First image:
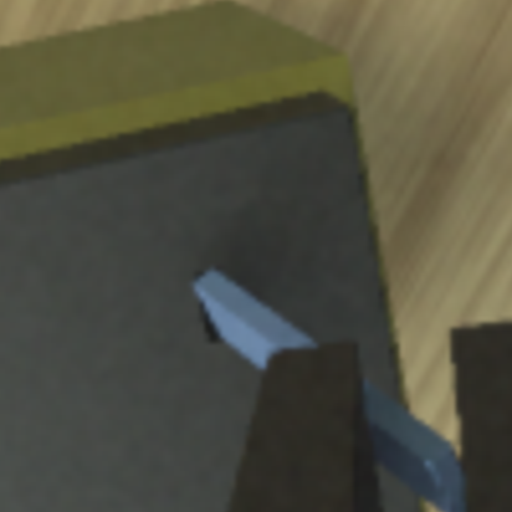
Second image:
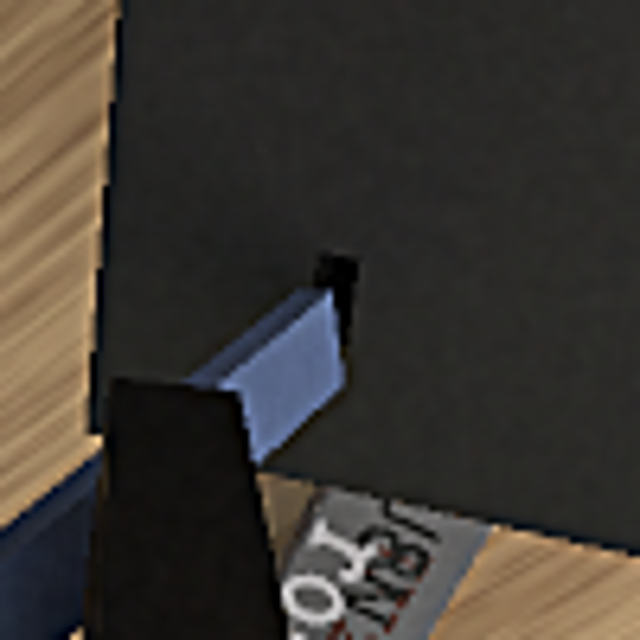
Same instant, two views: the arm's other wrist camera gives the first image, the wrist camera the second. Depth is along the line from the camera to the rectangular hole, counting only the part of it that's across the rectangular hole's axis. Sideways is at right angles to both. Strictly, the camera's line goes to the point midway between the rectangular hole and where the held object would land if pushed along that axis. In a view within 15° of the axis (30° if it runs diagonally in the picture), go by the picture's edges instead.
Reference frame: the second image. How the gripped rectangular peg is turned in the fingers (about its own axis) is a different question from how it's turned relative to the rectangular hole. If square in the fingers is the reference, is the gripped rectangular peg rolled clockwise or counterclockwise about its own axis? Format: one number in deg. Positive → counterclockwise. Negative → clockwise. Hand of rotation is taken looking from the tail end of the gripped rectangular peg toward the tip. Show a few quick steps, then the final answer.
Across its tip, its midline runs from (317, 289) to (329, 382)
Square in the fingers, that would run from (330, 291) to (316, 379)
So it's rolled about 16° counterclockwise
Answer: +16
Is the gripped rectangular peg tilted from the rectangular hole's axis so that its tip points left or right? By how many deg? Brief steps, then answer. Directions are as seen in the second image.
Tip at (323, 336)
30 mm back along its center line: (137, 495)
If it were straight, that would be at (238, 585)
The difference has a component of 123.8 px left
At about 15.31 px/mm, that's 123.8 / 15.31 = 8.1 mm
Its tail end leans asin(8.1 / 30) = 16° that way, so its tip points right
Answer: right, 16 deg
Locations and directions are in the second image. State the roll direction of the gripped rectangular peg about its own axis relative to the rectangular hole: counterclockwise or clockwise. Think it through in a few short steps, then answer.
Across its tip, its midline runs from (317, 289) to (329, 382)
Matched to the rectangular hole, that would run from (331, 292) to (315, 379)
So it's rolled about 17° counterclockwise
Answer: counterclockwise
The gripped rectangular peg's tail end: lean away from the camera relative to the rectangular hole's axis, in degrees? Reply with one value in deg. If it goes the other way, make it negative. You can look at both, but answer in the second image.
-6
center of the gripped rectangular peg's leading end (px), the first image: (216, 302)
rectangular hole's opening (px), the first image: (215, 306)
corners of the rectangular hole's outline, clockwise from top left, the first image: (193, 274), (222, 268), (237, 337), (208, 343)
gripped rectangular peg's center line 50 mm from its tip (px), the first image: (445, 478)
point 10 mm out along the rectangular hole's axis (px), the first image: (227, 327)
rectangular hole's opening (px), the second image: (332, 299)
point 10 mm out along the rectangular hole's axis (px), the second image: (307, 370)
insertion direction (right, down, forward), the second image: [0.26, -0.46, 0.85]
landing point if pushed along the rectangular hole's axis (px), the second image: (331, 312)
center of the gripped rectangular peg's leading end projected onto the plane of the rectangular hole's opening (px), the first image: (212, 295)
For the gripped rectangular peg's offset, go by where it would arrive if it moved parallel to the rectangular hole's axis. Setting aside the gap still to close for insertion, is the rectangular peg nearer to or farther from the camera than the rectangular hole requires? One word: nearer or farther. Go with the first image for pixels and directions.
nearer
